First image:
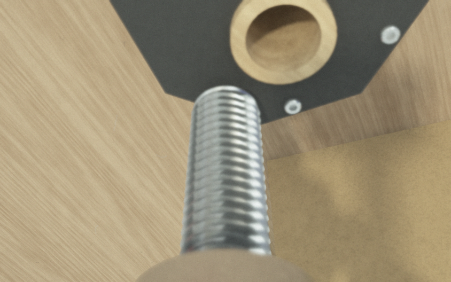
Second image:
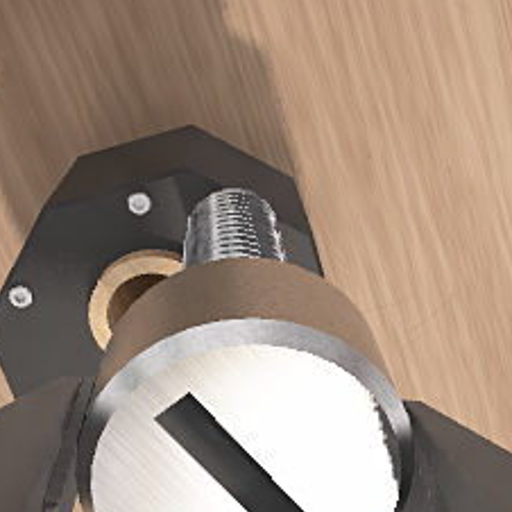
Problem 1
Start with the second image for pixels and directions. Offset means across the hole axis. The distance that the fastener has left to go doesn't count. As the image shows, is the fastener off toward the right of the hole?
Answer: Yes
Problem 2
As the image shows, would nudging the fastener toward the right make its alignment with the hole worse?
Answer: Yes
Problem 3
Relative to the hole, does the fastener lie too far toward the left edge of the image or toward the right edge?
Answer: It lies too far toward the right edge.
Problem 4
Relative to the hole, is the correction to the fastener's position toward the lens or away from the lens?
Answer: Away from the lens
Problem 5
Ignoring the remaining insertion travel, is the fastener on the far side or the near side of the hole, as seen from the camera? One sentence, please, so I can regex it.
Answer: It is on the near side.
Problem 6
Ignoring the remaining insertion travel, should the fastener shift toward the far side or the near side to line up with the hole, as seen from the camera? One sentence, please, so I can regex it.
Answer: It should shift toward the far side.
